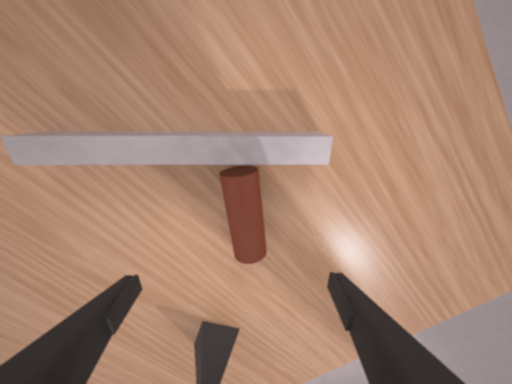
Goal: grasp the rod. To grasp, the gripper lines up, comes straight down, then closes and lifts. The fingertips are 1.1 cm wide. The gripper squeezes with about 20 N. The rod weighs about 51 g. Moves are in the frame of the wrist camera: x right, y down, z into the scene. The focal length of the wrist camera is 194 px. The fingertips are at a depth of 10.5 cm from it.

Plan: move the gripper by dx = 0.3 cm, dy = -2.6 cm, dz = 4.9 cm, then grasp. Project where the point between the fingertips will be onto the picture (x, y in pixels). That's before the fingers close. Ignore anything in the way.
(246, 218)

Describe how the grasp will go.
It slips out of the fingers as they lift.

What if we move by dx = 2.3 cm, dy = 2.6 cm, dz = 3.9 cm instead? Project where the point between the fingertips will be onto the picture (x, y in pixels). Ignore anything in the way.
(271, 291)

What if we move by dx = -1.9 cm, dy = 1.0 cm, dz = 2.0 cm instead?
(209, 282)

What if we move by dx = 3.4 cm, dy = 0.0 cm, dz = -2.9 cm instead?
(314, 313)
